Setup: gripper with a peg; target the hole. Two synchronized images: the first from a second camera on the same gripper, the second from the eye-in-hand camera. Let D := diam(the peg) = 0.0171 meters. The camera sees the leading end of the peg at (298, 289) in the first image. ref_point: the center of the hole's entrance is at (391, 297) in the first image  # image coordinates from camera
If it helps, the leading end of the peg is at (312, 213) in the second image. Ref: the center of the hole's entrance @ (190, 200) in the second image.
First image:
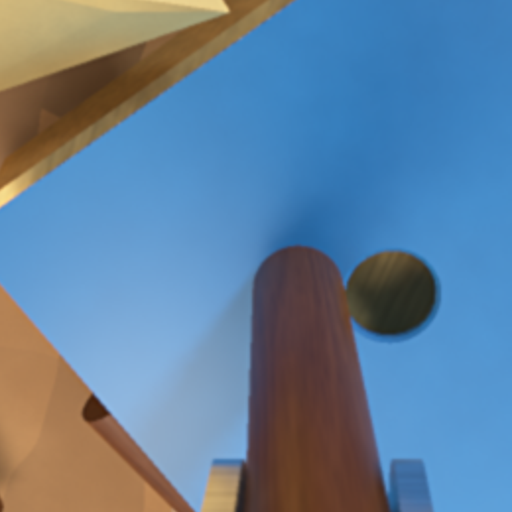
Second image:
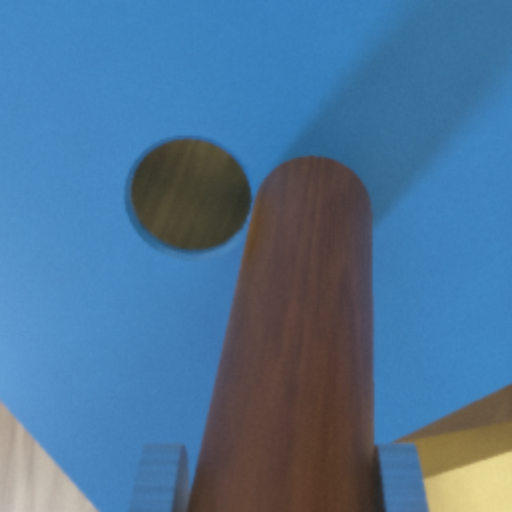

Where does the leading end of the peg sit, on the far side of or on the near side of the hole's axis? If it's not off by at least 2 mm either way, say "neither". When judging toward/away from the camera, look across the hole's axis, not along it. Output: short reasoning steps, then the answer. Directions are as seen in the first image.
The first image: leading end at (298, 289), hole at (391, 297)
The second image: leading end at (312, 213), hole at (190, 200)
Let g be the gap along the axis, d the offset away from the first image's camera, and s the offset to the right in the first image
s ≈ -17.3 mm
In the first image it looks -5.0 mm out along the axis: 0.38 g + 0.92 d + 0.13 s = -5.0
In the second image it looks -2.3 mm out along the axis: 0.38 g - 0.87 d + 0.31 s = -2.3
Solving: g = 0.6 mm, d = -3.2 mm
Final answer: near side
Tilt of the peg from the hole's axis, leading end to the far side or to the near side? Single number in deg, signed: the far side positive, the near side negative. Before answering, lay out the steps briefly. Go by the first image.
If it were straight, the peg would be seen about 21° from end-on
It's seen about 21° from end-on
Its back end leans 21 - 21 = 0°
Final answer: 0
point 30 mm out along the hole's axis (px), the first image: (405, 367)
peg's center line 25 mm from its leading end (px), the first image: (303, 346)
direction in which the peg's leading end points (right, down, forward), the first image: [-0.06, -0.52, 0.85]
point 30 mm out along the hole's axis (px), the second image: (170, 293)
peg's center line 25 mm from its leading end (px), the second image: (304, 290)
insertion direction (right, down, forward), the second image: [0.01, -0.55, 0.84]
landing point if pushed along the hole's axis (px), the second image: (312, 211)
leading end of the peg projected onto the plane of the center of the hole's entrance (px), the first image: (298, 288)
